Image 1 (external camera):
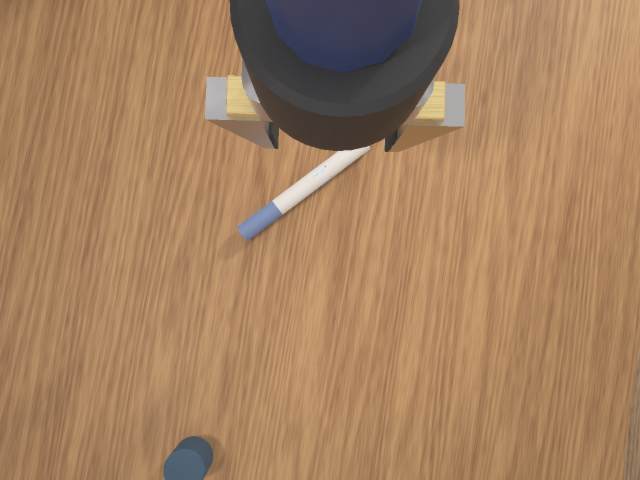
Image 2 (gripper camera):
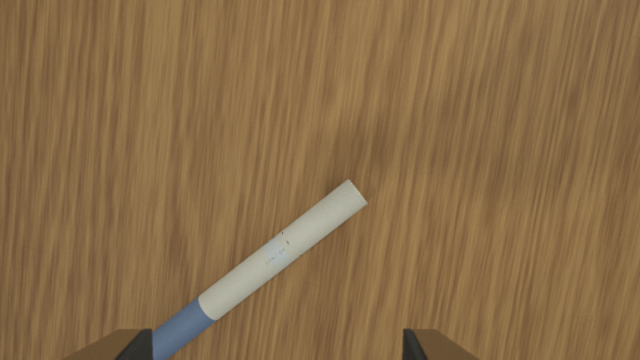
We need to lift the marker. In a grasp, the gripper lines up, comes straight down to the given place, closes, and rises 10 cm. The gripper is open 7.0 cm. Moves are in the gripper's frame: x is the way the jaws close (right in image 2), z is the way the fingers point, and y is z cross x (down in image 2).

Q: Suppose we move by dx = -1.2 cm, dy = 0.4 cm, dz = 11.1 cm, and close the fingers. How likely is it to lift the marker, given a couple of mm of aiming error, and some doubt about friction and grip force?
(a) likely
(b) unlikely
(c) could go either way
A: c

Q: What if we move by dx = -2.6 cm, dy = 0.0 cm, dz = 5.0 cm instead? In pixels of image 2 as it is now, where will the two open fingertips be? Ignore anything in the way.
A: [130, 287] and [310, 287]

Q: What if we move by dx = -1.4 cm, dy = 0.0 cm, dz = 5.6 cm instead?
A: [167, 283] and [341, 284]

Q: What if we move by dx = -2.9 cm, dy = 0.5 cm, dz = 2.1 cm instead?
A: [89, 335] and [302, 335]

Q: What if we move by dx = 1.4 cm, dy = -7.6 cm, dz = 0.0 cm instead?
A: [194, 77] and [461, 79]

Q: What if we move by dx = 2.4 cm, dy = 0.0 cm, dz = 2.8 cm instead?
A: [253, 311] and [456, 312]
